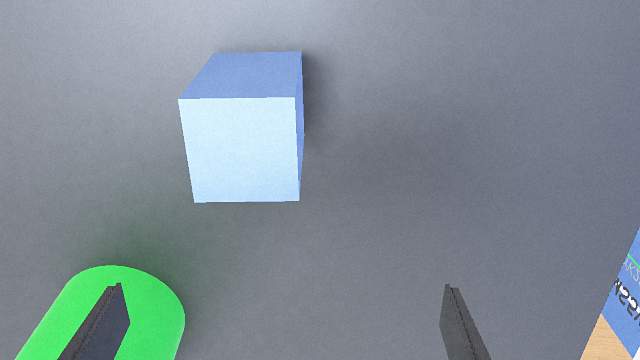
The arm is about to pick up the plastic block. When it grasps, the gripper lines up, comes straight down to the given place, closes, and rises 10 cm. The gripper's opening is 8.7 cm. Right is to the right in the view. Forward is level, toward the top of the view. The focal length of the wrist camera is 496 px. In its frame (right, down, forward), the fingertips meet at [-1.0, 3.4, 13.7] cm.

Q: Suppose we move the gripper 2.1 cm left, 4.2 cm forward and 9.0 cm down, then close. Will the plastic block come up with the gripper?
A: Yes.
